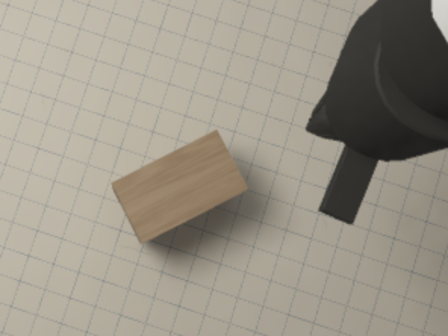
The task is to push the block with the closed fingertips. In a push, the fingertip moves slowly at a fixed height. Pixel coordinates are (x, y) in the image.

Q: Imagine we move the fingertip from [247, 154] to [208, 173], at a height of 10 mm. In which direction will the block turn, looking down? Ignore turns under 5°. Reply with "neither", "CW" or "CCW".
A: neither
